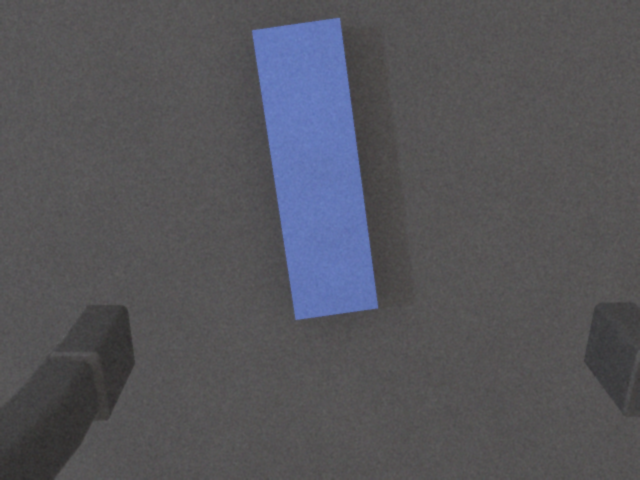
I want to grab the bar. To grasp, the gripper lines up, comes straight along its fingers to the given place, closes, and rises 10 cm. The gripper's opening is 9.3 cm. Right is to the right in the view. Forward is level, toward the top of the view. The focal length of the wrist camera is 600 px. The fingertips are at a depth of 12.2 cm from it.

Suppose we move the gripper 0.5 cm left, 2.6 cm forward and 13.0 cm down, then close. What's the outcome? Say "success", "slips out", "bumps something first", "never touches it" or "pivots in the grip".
never touches it

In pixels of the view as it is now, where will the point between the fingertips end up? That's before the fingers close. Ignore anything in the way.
[325, 182]

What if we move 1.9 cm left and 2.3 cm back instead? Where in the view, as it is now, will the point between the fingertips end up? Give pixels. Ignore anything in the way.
[268, 444]

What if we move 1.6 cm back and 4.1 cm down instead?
[348, 349]
